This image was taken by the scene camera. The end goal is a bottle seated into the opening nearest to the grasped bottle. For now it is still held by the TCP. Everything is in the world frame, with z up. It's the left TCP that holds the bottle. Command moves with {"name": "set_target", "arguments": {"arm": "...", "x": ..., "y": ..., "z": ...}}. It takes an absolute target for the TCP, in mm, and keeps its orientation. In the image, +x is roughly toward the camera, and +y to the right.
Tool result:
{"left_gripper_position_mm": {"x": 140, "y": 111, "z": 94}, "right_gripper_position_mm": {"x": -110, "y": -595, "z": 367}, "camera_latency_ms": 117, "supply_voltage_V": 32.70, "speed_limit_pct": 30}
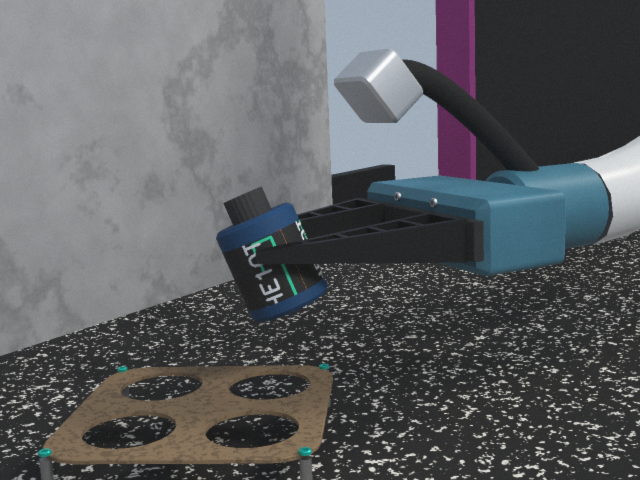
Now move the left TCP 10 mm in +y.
{"name": "set_target", "arguments": {"arm": "left", "x": 140, "y": 121, "z": 94}}
